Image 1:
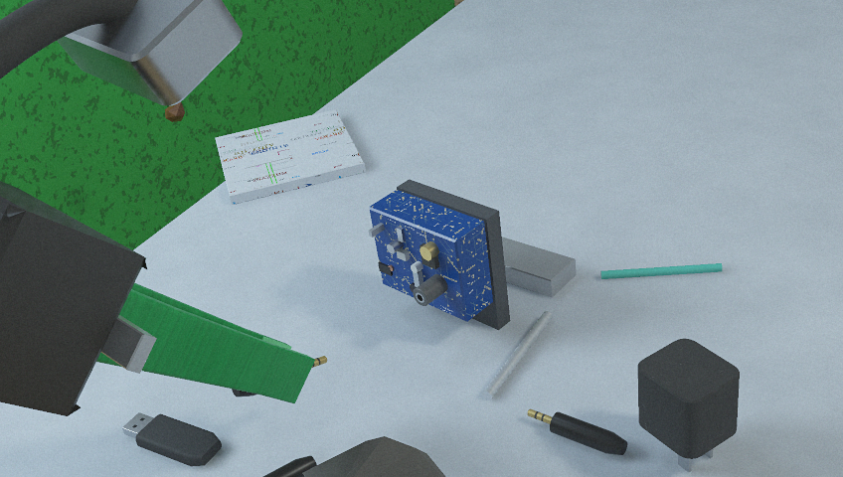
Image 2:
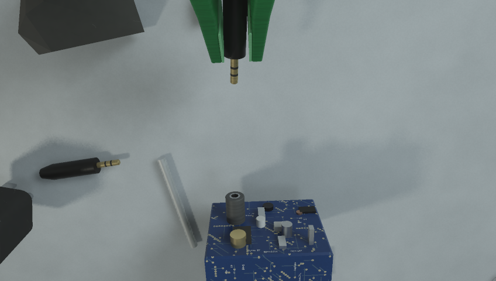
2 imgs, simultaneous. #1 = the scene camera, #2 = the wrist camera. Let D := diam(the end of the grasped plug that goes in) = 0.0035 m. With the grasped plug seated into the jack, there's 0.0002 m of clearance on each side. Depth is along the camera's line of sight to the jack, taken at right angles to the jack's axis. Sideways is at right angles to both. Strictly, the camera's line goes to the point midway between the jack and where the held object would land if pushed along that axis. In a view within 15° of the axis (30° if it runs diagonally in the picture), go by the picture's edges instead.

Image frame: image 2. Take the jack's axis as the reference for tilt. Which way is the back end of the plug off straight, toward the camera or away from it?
Toward the camera, by 16°.
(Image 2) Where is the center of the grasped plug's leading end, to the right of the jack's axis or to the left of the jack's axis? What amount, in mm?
right, 2.4 mm
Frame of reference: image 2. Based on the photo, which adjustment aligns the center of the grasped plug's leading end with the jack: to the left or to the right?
left
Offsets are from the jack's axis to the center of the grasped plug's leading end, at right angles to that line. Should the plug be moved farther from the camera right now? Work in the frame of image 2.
Yes
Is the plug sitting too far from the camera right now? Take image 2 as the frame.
No
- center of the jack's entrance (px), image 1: (419, 297)
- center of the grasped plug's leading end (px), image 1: (325, 359)
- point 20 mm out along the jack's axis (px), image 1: (391, 318)
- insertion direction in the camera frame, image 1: [0.68, -0.46, 0.57]
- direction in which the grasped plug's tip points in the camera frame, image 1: [0.73, -0.19, 0.65]
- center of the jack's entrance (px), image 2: (234, 195)
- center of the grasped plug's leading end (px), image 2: (234, 83)
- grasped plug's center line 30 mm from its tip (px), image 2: (235, 17)
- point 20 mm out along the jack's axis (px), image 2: (233, 161)
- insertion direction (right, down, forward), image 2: [0.03, 0.93, 0.37]
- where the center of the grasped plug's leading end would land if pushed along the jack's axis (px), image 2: (239, 197)
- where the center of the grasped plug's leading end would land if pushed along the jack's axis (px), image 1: (416, 293)
